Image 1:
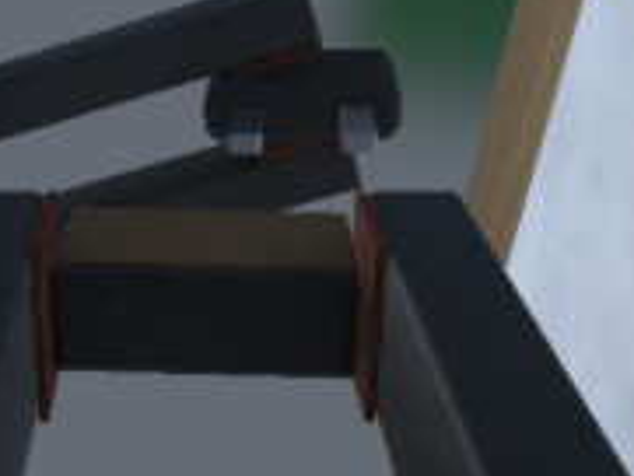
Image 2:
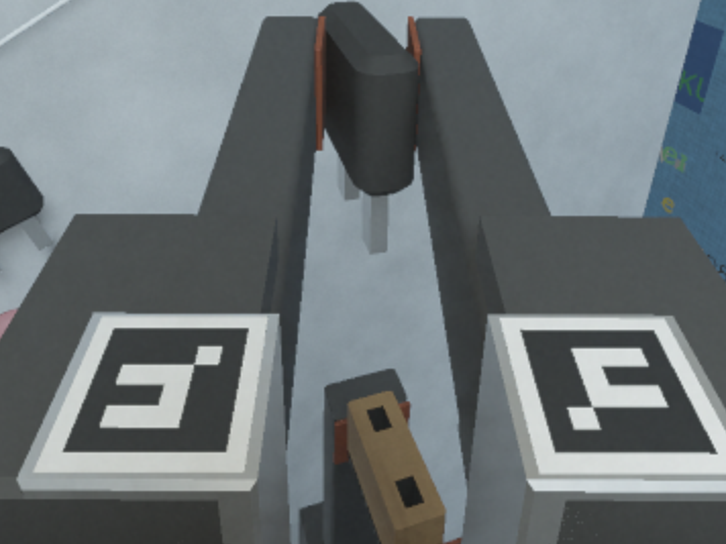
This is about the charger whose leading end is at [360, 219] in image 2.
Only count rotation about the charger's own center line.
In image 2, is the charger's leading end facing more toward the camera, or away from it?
Away
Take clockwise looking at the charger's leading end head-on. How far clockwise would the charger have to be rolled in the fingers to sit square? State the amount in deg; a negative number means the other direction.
-16
